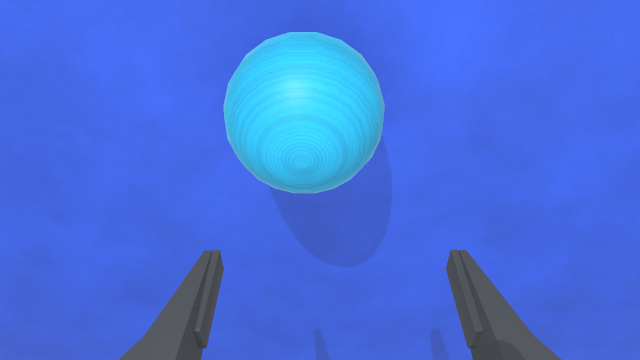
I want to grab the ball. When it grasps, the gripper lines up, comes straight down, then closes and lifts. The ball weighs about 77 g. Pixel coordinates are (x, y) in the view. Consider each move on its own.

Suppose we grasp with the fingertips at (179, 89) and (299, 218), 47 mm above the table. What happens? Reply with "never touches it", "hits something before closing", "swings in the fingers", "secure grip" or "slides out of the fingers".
slides out of the fingers

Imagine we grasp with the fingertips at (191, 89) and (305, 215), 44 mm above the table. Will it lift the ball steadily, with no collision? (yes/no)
no

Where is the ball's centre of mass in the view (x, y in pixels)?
(304, 114)
